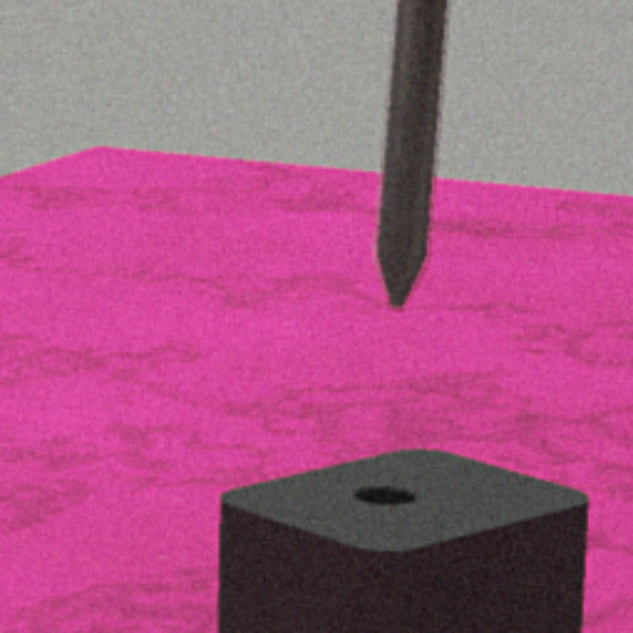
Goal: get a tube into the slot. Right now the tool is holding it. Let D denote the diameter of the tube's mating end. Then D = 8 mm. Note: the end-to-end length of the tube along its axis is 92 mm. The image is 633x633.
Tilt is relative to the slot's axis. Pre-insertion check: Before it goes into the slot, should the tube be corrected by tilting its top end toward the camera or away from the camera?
Its top end should be tilted 29° toward the camera.

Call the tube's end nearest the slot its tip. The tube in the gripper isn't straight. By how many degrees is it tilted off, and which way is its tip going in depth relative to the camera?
29°, tip toward the camera

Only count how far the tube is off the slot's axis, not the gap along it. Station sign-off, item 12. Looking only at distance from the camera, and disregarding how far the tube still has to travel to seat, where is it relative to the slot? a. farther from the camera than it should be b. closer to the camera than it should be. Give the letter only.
b

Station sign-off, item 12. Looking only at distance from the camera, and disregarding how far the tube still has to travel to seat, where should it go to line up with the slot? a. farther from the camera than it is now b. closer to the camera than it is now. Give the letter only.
a

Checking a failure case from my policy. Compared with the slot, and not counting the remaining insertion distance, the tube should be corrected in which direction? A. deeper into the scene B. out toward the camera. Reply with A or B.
A

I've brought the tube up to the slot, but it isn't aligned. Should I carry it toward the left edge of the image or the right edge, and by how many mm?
The left edge, 0.6 mm

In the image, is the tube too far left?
No

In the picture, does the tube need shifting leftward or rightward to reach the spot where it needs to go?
It needs shifting leftward.

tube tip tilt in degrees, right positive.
-3
